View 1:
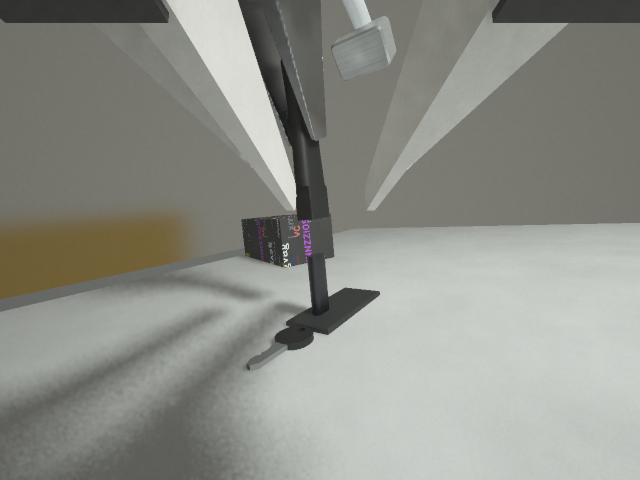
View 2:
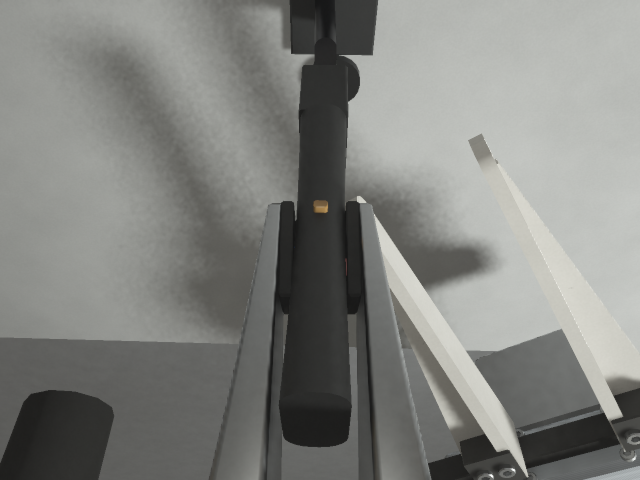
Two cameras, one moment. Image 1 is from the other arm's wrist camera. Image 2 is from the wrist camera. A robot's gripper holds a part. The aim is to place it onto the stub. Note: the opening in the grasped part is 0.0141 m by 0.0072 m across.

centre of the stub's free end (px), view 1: (315, 254)
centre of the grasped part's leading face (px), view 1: (314, 218)
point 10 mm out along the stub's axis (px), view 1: (314, 237)
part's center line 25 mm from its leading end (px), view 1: (309, 174)
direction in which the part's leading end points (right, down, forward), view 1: [0.10, 0.99, 0.12]
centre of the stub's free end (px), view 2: (325, 59)
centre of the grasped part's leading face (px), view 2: (324, 96)
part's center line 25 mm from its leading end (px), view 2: (322, 161)
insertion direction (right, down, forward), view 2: [0.00, -0.76, 0.65]
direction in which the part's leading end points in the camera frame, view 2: [0.02, -0.76, 0.65]
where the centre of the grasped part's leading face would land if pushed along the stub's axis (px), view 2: (324, 52)
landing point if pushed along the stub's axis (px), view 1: (317, 254)
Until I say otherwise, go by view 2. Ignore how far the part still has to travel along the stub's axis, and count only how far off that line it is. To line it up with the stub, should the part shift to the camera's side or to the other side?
the other side
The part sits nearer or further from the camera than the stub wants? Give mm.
Nearer, 2 mm.
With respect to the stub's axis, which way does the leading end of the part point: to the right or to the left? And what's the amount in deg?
1° right
